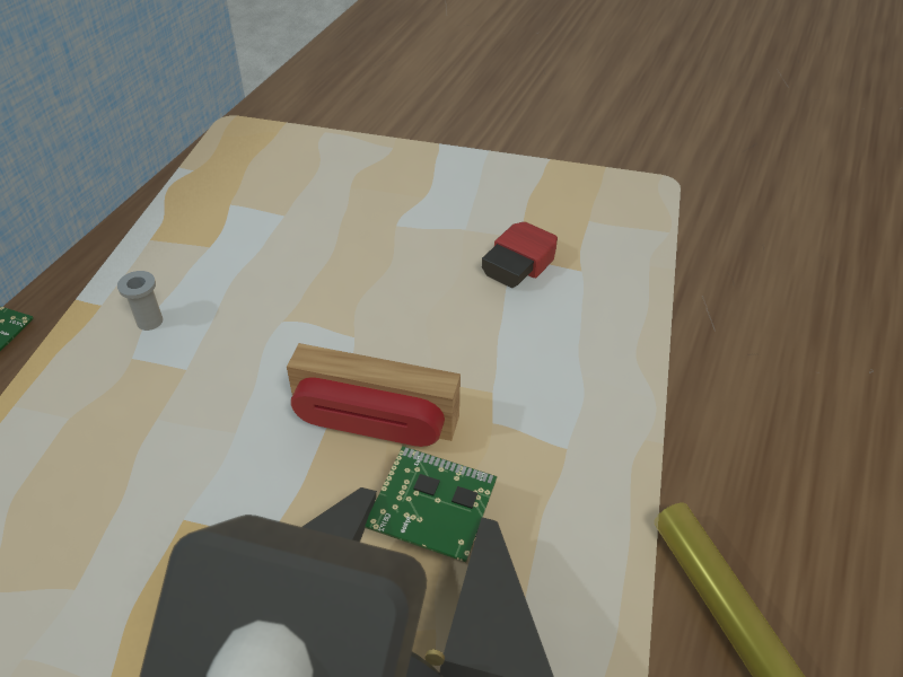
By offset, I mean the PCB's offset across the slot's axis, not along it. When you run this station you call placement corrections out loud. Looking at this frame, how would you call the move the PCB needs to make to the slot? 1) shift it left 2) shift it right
1
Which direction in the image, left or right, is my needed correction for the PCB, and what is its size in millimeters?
Left, 36.7 mm
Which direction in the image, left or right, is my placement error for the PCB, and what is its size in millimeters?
Right, 36.7 mm
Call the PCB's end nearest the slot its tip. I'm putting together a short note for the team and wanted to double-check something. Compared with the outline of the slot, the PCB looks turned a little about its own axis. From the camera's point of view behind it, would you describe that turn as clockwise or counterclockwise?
Clockwise
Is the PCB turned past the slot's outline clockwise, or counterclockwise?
clockwise
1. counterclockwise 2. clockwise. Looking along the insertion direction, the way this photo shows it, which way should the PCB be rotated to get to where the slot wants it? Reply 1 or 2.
1
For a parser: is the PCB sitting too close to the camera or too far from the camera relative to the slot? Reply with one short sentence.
It is too close to the camera.
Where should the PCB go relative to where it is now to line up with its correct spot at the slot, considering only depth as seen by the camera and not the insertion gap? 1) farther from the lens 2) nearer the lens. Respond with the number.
1
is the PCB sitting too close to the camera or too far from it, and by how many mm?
too close to the camera, 9.4 mm
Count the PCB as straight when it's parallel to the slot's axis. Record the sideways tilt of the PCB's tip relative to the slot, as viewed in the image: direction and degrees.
Right, 5°
